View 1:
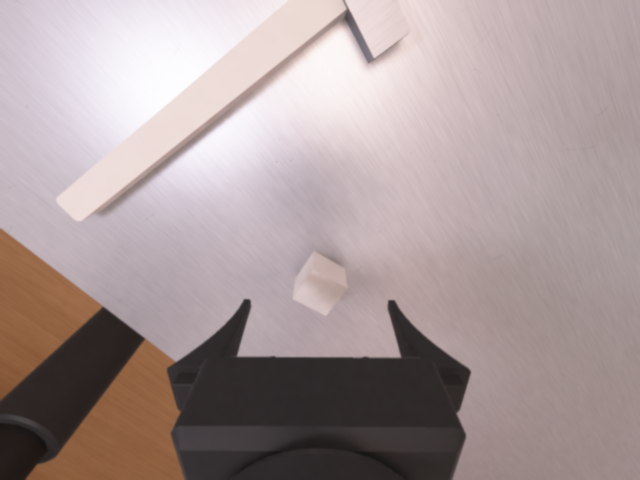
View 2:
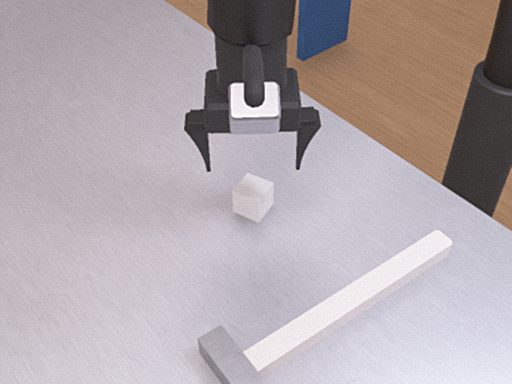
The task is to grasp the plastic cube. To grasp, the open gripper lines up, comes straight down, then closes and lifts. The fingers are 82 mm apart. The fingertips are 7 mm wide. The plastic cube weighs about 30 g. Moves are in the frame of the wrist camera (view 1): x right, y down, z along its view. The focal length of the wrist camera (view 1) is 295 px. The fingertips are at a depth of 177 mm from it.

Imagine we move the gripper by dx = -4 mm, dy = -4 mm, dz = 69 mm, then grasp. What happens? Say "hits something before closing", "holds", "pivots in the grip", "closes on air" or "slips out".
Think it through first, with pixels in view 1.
Open fingertips: (265, 280) and (363, 281)
Their height above the table: 20 mm
Way in: clear.
The fingers overlap it by 12 mm from their tips.
Width at the pads: 40 mm
Once gripped, the pads press on it about 10° from head-on.
Weight: about 30 g
Center of mass: (319, 282), 6 mm horizontally from the middle of where it's gripped
The pads can hold that.
Answer: holds
